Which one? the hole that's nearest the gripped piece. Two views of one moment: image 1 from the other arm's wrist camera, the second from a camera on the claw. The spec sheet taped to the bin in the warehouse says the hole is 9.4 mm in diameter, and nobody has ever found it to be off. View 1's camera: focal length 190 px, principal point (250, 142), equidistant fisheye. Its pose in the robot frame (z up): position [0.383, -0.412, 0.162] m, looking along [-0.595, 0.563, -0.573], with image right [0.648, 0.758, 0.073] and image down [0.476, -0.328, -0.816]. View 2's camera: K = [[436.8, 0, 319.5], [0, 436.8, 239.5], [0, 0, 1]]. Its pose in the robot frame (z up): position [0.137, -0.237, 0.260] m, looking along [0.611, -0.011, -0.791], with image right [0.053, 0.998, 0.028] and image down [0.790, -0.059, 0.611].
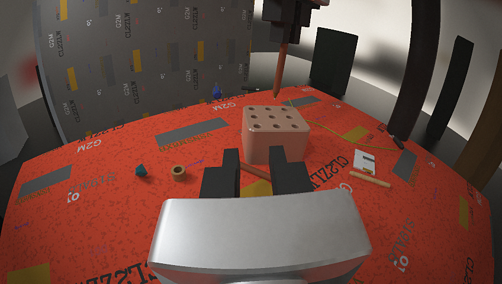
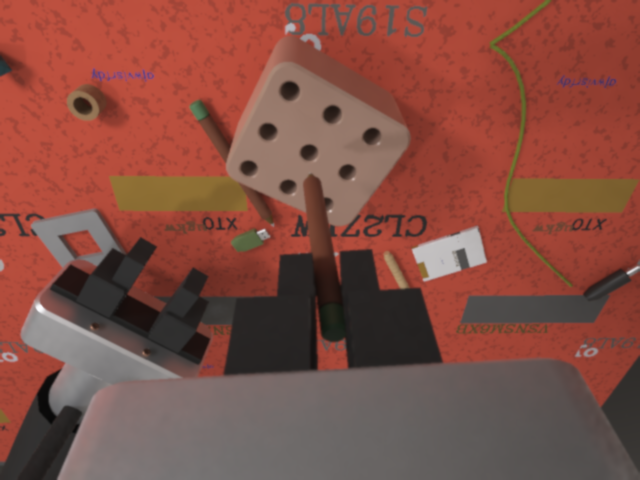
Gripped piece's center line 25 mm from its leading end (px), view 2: (314, 201)
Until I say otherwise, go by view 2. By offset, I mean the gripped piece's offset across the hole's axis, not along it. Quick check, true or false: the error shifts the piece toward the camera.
True
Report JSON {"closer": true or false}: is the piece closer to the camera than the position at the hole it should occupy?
{"closer": true}
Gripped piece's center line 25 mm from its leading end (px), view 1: (277, 80)
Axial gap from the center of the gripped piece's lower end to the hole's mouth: 2.33 cm
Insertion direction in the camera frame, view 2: [-0.03, -0.61, 0.79]
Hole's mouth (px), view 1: (272, 116)
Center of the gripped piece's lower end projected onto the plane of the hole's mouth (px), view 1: (272, 116)
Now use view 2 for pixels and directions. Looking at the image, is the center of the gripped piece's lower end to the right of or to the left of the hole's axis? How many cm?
0.03 cm right
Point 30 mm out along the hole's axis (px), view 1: (275, 95)
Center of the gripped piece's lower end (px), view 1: (274, 99)
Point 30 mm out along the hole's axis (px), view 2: (310, 182)
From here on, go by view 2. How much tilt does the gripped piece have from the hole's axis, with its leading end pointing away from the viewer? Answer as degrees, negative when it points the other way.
-0.1
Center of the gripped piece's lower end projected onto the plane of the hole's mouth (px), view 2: (310, 151)
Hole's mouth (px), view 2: (309, 153)
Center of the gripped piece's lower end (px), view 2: (310, 173)
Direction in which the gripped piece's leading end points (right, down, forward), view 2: [-0.09, -0.61, 0.79]
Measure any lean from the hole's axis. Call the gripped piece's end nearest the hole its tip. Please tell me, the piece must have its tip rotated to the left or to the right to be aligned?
To the right.
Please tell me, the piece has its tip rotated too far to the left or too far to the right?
Too far to the left.
